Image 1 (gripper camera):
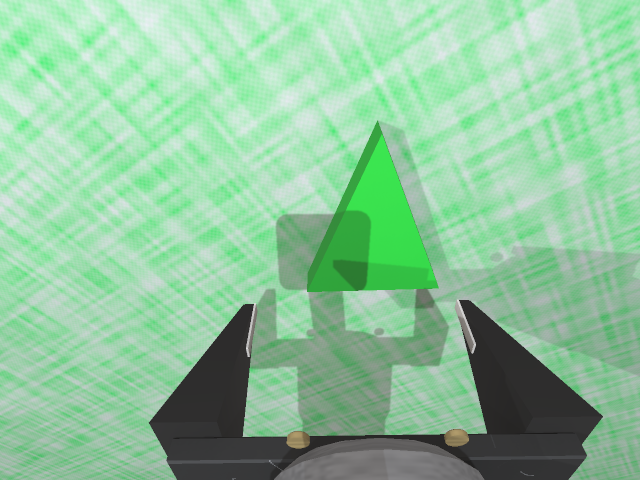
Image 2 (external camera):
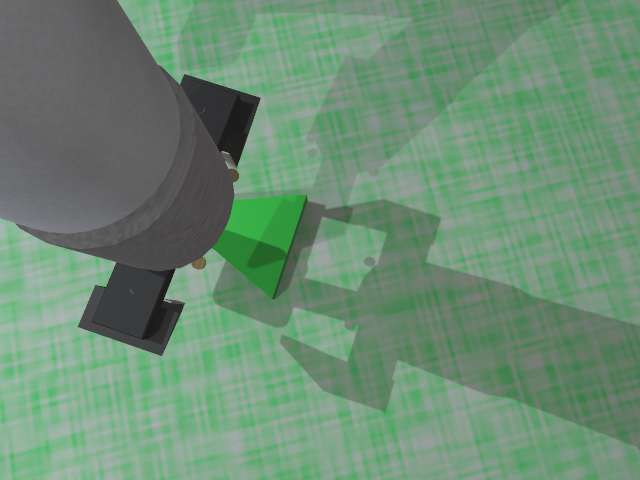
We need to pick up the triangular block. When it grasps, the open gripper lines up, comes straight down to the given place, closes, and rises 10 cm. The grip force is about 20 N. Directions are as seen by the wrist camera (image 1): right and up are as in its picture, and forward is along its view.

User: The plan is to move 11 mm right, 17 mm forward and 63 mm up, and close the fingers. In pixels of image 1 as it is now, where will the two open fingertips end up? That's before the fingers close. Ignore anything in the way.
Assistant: [290, 142] and [467, 138]

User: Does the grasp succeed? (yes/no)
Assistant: yes

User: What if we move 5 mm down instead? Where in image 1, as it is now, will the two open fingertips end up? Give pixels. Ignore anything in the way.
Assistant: [256, 321] and [455, 318]

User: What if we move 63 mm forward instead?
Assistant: [275, 286] and [412, 283]

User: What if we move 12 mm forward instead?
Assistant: [261, 302] and [445, 299]
